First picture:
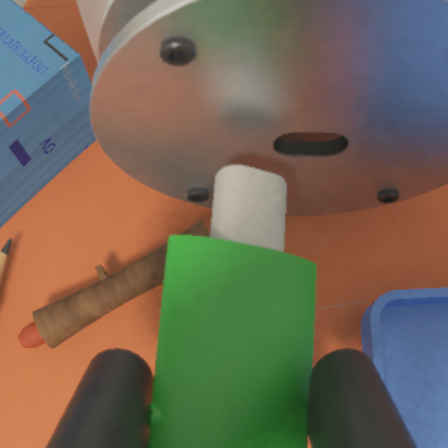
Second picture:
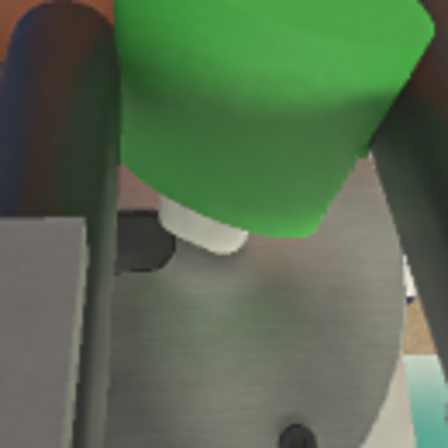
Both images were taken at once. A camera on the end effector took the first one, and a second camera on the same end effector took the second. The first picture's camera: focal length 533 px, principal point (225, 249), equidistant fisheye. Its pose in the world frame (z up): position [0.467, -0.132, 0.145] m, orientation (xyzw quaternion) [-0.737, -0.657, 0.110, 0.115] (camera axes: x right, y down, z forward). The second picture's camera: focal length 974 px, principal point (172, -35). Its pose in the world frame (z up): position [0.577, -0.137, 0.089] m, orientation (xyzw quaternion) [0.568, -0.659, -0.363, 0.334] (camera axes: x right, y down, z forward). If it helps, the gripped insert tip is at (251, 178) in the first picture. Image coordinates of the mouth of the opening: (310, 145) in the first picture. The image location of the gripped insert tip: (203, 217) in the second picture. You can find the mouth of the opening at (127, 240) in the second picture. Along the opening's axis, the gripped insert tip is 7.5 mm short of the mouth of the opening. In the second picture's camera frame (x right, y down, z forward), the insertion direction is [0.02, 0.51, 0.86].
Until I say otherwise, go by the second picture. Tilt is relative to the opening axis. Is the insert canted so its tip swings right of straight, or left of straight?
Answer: Left

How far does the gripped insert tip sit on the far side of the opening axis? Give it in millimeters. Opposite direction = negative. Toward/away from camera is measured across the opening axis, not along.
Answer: 0.7

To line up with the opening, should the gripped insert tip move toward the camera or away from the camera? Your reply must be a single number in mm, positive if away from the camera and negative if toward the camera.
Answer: -0.7

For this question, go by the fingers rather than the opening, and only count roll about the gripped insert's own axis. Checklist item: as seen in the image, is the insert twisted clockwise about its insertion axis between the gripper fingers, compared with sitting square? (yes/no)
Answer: Yes

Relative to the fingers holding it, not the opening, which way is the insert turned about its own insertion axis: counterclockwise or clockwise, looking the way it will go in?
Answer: Clockwise

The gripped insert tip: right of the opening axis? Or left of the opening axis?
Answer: right

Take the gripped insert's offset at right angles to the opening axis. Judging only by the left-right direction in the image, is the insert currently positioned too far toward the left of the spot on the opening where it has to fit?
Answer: No

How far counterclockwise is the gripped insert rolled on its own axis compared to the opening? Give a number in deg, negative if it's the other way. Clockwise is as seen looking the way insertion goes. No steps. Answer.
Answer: -25

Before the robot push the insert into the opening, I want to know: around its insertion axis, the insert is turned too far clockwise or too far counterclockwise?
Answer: Too far clockwise

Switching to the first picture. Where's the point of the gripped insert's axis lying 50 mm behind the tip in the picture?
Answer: (234, 419)

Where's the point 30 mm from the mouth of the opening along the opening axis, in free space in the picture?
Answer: (318, 278)

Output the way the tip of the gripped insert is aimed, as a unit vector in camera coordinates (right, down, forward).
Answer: [0.08, -0.95, 0.29]

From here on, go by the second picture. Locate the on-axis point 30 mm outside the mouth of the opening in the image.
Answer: (116, 184)

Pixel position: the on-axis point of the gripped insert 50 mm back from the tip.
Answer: (238, 89)

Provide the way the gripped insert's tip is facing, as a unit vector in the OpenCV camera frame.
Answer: [-0.06, 0.53, 0.85]

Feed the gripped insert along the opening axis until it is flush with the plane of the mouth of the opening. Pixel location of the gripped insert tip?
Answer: (203, 230)

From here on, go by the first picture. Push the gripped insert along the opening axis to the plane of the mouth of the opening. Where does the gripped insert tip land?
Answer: (250, 147)
